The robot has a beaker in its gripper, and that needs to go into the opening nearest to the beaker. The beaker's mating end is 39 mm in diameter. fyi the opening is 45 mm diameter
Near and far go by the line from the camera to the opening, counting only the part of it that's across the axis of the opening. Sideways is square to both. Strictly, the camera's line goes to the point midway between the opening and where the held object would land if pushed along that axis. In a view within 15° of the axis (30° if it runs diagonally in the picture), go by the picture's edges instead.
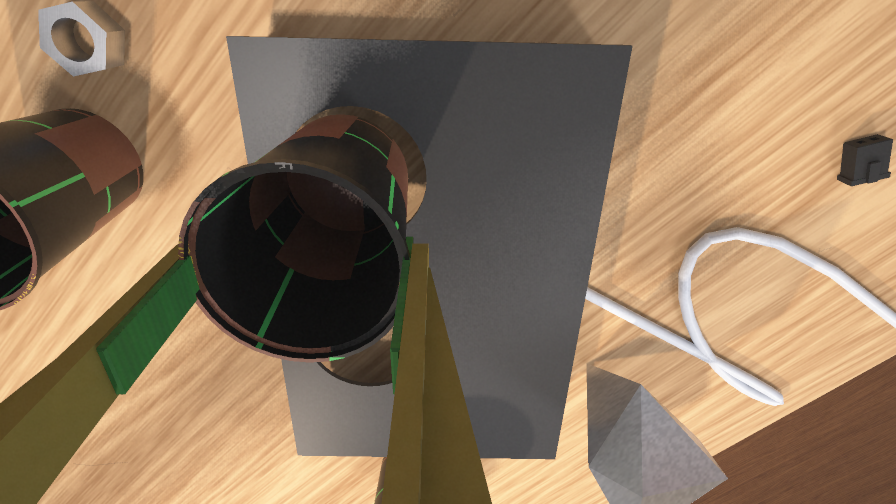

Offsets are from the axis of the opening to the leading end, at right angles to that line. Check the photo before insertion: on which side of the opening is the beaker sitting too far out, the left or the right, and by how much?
The left, 2.8 mm

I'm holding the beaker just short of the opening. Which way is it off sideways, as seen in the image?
Left.
